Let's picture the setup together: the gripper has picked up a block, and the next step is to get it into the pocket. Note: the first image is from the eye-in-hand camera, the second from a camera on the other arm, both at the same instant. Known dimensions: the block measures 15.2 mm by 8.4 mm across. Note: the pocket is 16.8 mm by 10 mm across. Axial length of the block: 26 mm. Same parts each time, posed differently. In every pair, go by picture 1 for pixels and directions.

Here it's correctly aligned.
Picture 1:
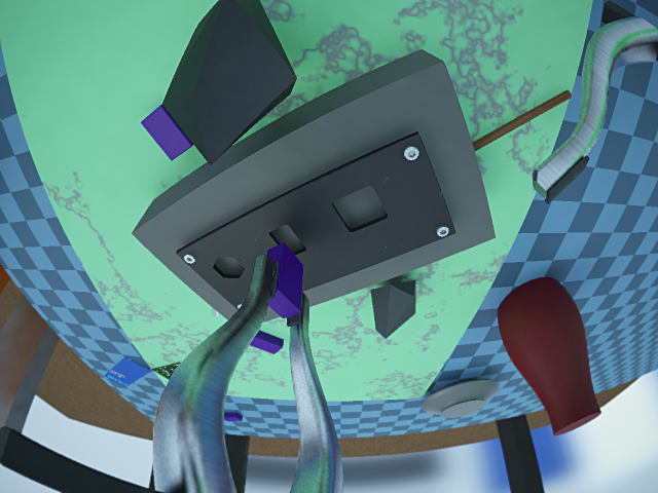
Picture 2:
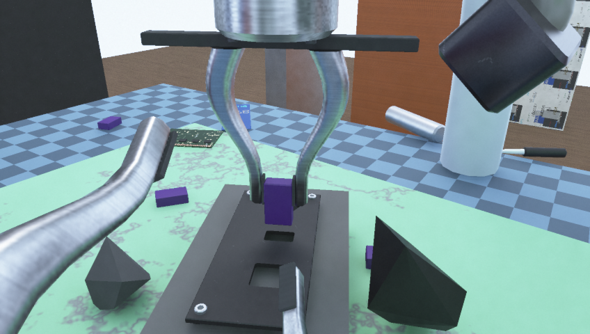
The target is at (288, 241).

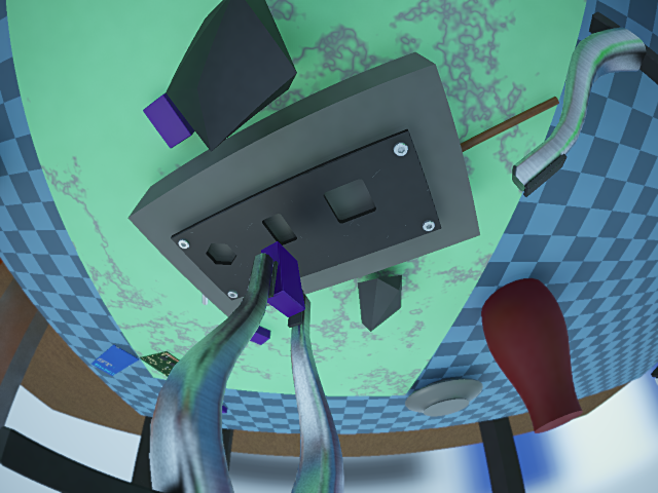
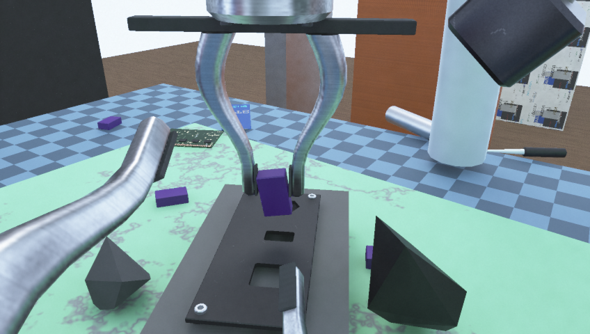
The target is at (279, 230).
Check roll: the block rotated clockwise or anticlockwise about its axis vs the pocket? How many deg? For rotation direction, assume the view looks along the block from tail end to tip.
Anticlockwise, 3 degrees
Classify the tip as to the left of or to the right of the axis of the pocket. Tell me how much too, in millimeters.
Right, 1.6 mm
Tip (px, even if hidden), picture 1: (279, 255)

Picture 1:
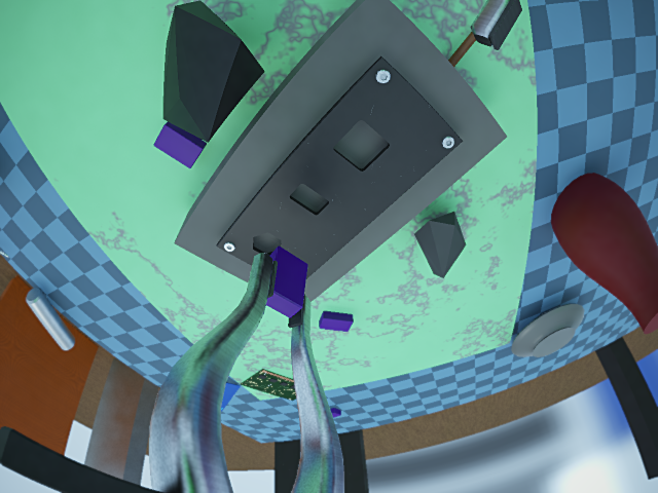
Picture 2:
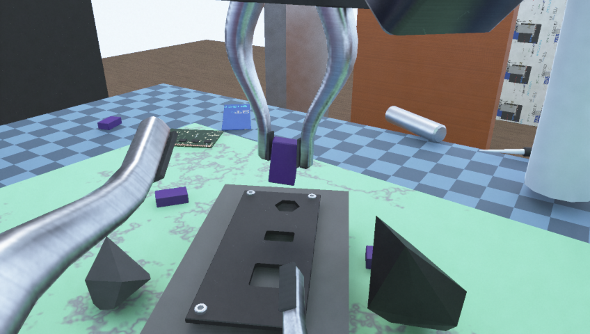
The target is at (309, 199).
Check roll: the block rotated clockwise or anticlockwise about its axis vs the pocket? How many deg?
Anticlockwise, 2 degrees
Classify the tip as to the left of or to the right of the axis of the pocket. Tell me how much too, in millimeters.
Left, 8.5 mm
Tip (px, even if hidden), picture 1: (288, 260)

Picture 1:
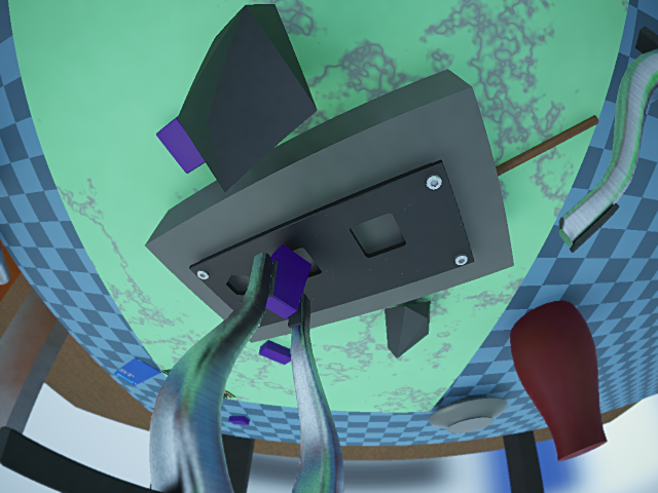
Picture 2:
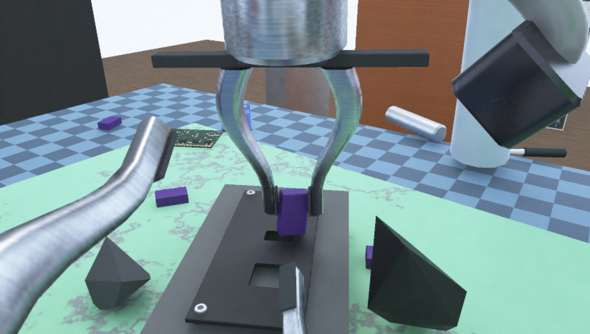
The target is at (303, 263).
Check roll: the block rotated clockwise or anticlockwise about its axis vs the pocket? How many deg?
Anticlockwise, 23 degrees
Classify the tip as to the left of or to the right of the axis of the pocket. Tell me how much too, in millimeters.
Left, 4.9 mm
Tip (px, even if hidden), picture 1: (292, 258)

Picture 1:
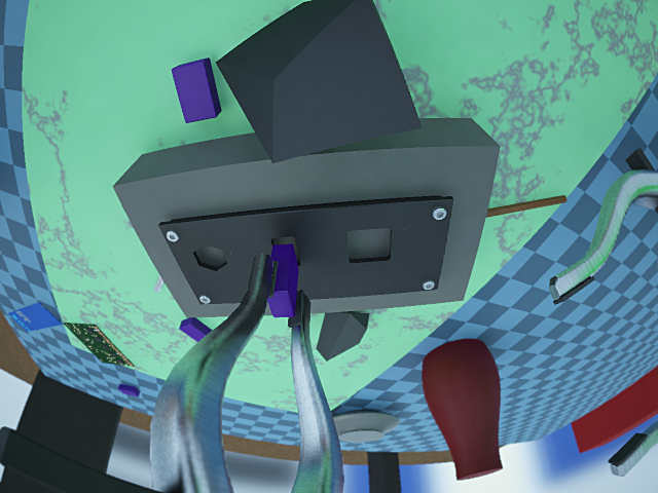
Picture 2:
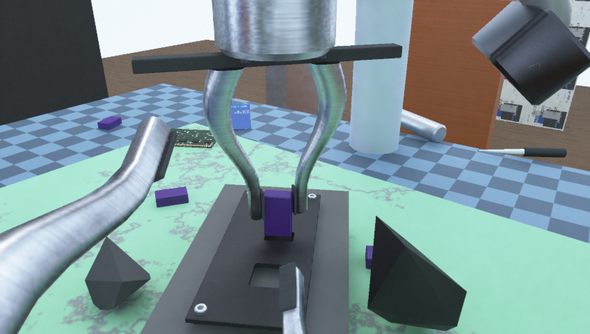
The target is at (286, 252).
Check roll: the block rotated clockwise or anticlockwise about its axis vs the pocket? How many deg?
0 degrees
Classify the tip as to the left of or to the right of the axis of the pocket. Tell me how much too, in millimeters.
Right, 0.3 mm
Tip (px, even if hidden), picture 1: (286, 257)

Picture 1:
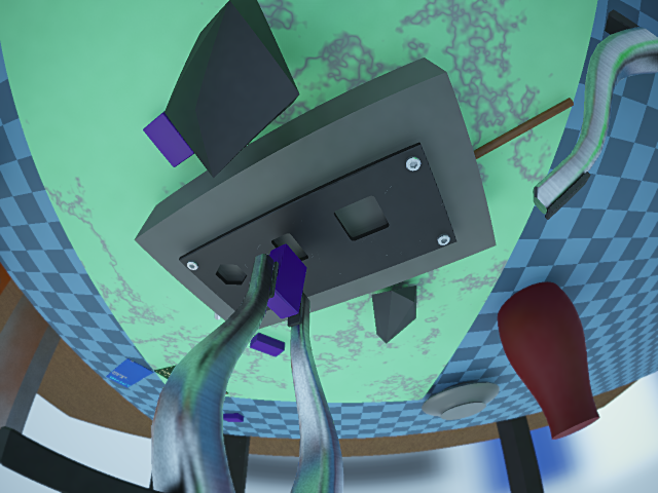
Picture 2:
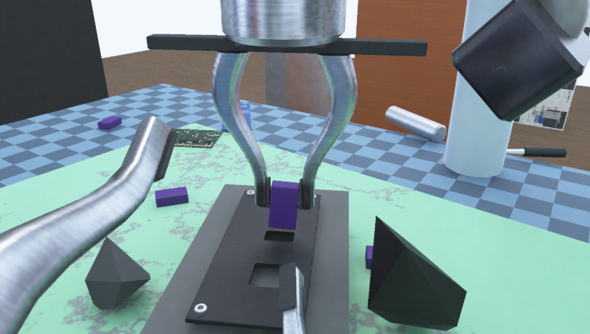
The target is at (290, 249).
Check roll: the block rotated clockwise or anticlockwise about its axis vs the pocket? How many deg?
Anticlockwise, 3 degrees
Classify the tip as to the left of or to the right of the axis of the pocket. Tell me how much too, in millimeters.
Right, 0.1 mm
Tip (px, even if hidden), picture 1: (289, 258)
